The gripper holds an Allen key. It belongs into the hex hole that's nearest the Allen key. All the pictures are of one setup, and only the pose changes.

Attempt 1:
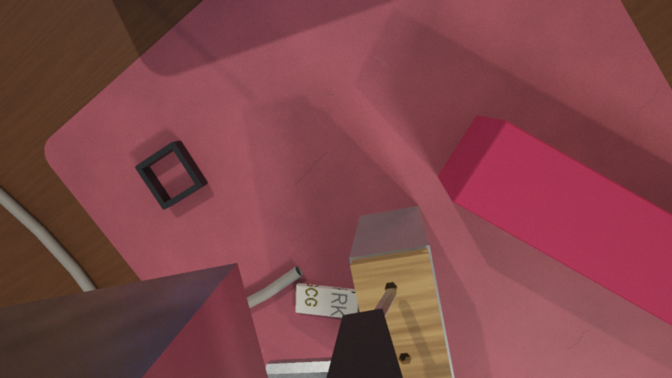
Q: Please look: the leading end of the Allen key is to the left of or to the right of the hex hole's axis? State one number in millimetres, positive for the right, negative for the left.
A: 0.2
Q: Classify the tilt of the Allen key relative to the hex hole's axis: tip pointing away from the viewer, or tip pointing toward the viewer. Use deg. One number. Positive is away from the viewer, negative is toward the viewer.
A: 4
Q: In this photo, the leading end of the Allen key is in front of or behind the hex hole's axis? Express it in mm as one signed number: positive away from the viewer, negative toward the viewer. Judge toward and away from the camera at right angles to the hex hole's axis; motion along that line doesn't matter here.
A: -1.9

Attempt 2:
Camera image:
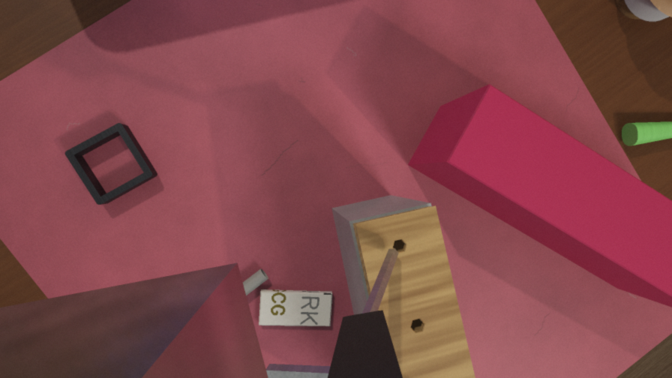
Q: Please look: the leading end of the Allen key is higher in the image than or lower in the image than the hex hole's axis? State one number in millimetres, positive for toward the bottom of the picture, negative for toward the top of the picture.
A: 3.2
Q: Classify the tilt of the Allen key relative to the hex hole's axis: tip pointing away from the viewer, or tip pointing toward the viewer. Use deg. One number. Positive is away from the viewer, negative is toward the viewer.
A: 17
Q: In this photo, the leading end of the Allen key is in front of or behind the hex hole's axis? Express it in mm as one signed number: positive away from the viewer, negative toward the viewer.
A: -2.5

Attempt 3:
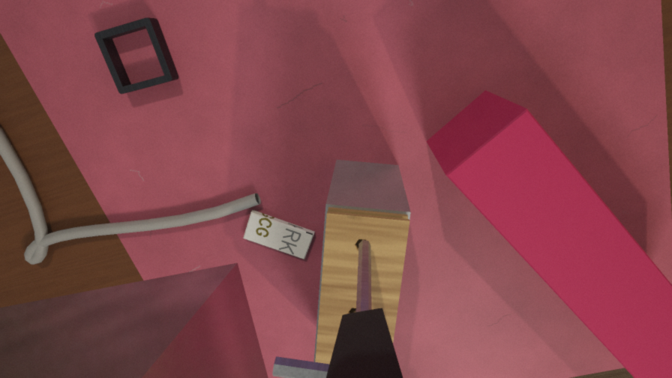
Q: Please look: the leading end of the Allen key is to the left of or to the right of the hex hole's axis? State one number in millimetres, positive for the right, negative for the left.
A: 1.2
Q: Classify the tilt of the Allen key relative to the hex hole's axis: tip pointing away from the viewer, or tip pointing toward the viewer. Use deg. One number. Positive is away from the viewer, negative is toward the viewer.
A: -8
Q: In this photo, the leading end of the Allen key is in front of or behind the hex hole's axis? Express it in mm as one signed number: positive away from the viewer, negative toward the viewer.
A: -3.2

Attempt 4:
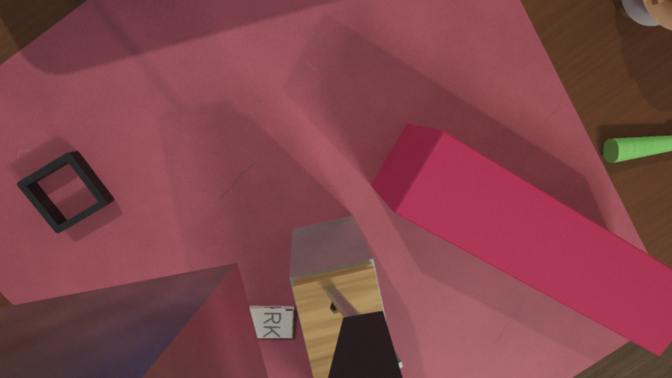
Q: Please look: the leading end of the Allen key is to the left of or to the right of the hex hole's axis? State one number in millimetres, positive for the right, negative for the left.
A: -0.7
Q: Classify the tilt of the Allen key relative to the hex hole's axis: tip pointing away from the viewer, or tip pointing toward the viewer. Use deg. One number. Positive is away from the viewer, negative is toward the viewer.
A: 4
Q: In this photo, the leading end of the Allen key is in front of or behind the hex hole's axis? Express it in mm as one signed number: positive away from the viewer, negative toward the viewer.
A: -6.4

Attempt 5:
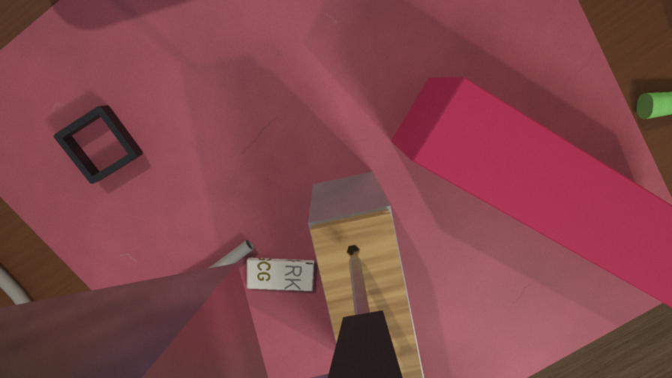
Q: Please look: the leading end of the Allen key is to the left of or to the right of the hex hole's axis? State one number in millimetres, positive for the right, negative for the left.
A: 0.1
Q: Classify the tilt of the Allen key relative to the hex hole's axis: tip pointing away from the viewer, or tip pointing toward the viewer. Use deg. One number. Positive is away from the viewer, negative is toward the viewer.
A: -6
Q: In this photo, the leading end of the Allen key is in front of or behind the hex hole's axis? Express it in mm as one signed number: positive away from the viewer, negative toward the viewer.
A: 1.5

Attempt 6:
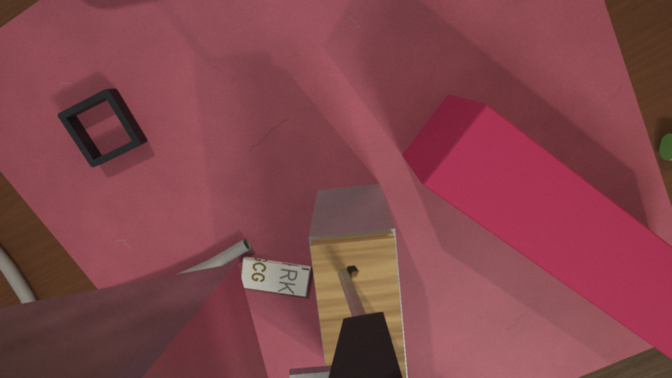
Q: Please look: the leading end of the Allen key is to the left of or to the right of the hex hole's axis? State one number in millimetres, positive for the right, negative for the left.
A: -3.2
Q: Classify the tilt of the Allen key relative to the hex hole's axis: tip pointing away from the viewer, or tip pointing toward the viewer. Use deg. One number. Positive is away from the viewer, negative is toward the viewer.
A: 1
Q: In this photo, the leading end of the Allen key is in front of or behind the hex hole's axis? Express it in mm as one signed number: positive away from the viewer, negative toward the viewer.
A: 0.4

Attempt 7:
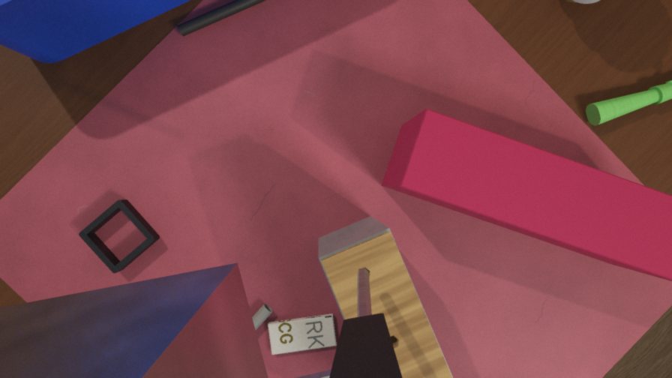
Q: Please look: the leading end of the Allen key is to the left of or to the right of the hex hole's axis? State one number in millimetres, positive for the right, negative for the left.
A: -1.6
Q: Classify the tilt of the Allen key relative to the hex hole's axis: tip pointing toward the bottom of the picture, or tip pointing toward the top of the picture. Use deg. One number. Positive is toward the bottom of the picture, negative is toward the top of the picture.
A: -15
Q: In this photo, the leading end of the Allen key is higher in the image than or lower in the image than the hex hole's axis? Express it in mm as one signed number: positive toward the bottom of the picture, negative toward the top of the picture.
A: -2.5

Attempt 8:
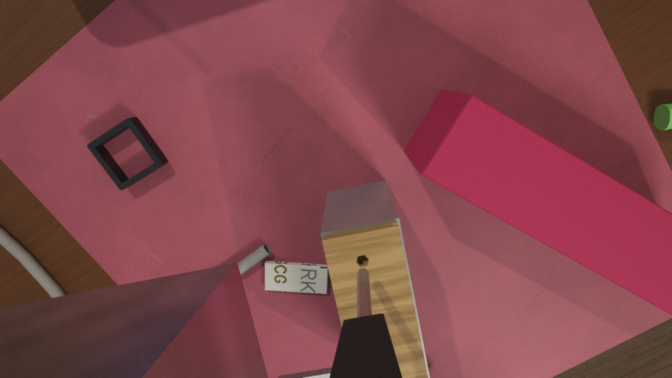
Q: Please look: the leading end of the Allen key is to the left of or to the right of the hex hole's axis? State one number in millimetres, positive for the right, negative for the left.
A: 0.0
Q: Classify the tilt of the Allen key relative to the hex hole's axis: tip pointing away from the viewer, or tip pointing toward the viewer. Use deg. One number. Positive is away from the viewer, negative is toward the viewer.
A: 0
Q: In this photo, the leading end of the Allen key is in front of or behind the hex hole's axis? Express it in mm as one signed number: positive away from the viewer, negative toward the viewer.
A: 0.0
